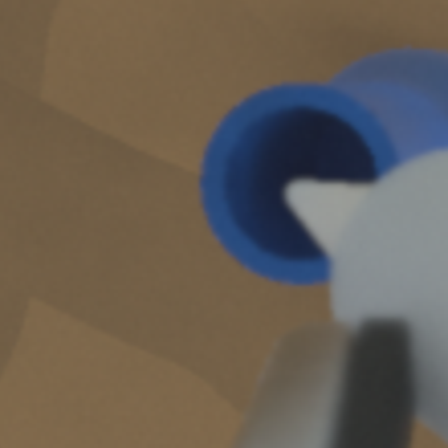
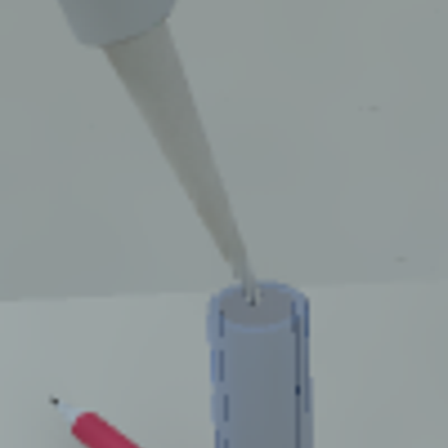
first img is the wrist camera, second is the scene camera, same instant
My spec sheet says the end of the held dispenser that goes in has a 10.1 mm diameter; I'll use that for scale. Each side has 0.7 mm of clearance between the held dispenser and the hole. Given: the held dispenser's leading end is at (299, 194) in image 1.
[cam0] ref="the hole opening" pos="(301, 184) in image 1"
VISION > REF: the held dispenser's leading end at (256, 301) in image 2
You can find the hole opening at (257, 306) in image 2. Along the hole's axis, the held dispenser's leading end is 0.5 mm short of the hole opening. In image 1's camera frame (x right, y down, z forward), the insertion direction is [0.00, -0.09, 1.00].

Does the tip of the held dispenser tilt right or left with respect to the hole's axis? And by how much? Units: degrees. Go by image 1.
Left, 19°
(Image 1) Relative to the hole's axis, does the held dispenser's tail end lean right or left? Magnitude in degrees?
Right, 19°
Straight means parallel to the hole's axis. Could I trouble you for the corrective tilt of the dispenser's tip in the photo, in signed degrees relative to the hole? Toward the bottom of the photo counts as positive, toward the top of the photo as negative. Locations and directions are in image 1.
+4°
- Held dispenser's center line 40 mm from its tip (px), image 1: (421, 260)
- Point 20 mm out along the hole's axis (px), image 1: (258, 194)
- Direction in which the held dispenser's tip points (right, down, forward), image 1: [-0.32, -0.14, 0.94]
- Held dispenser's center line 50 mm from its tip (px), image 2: (126, 18)
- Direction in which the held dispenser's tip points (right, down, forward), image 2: [0.36, 0.78, 0.51]
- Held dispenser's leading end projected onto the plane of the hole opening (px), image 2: (256, 303)
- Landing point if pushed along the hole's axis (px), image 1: (300, 194)
